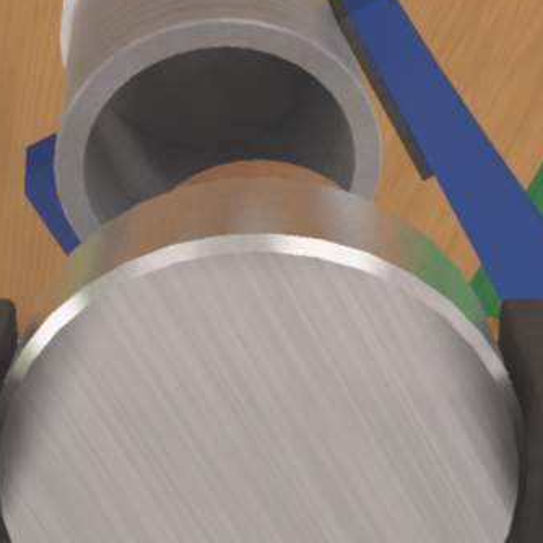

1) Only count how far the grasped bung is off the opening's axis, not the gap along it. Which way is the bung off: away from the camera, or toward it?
away

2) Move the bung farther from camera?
No

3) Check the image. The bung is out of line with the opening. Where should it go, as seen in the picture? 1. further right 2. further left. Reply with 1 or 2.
2

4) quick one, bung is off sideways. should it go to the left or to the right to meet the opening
to the left

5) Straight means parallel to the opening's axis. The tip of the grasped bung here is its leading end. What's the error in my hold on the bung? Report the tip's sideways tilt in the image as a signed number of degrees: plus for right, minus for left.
4°

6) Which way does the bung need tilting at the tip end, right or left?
Left

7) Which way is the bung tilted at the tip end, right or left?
Right

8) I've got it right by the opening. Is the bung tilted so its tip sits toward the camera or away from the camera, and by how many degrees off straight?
Tip away from the camera, 9°

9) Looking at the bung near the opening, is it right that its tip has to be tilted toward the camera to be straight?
Yes
